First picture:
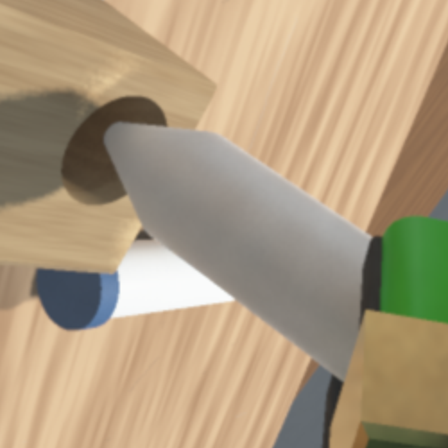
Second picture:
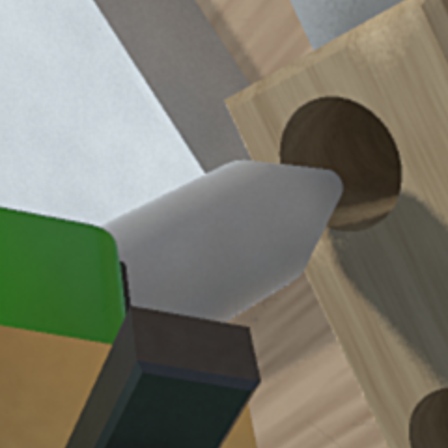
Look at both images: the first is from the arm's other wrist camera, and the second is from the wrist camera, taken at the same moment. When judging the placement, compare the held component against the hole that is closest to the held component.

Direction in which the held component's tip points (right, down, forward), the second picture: [0.74, -0.39, 0.54]
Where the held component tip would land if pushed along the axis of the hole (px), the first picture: (115, 134)
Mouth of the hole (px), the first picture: (116, 151)
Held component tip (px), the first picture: (116, 135)

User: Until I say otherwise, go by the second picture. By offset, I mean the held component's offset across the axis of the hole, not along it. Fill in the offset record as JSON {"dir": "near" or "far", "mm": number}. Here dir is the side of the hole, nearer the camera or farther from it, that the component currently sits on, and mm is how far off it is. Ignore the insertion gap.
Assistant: {"dir": "far", "mm": 3.0}

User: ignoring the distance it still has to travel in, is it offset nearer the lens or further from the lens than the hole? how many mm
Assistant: further from the lens, 3.0 mm
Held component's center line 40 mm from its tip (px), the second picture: (151, 281)

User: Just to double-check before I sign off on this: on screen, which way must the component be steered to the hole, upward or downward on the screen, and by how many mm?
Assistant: Upward, 2.0 mm

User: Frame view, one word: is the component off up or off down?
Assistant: down
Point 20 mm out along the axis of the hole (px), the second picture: (259, 206)
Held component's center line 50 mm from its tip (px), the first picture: (335, 292)
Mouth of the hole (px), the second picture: (338, 165)

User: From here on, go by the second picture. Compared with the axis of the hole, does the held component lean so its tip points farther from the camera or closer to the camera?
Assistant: Closer
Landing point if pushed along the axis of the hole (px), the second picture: (330, 184)
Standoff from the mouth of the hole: 0.3 mm
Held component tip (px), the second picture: (329, 185)

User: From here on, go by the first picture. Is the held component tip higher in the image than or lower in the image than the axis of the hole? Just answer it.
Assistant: Higher

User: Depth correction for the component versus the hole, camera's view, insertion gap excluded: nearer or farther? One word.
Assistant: farther

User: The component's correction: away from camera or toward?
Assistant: Away from the camera.
